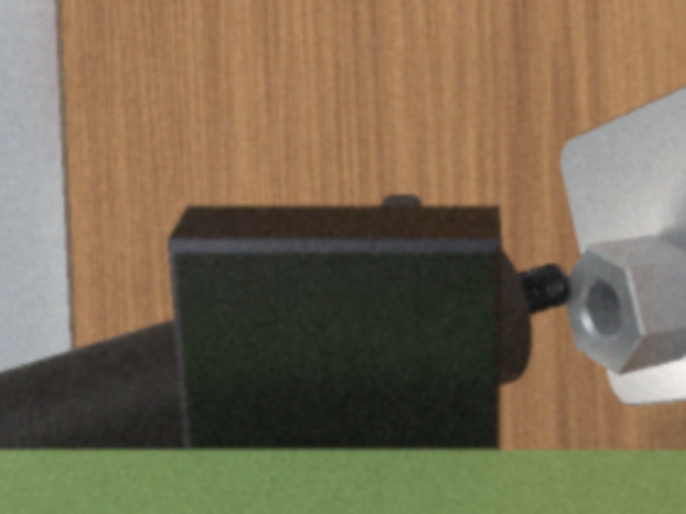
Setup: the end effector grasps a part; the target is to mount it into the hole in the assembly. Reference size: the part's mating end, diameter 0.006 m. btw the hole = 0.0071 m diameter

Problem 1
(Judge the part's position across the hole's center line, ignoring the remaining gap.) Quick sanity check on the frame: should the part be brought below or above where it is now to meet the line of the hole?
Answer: Below
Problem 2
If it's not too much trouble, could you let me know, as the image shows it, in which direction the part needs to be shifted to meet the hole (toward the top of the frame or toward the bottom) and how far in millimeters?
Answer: Toward the bottom of the frame, 4.3 mm
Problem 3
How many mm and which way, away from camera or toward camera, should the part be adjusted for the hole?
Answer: 7.2 mm toward the camera.
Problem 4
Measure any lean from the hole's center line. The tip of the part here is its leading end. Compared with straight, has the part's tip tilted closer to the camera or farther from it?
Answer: Closer to the camera.
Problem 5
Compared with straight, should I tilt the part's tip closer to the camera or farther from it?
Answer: Farther from the camera.
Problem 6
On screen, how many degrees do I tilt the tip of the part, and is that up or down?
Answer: 6°, down
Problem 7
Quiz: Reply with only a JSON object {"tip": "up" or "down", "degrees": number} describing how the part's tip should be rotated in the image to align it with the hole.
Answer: {"tip": "down", "degrees": 6}
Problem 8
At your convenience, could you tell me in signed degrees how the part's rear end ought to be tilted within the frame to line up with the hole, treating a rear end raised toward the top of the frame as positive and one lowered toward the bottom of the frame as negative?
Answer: +6°
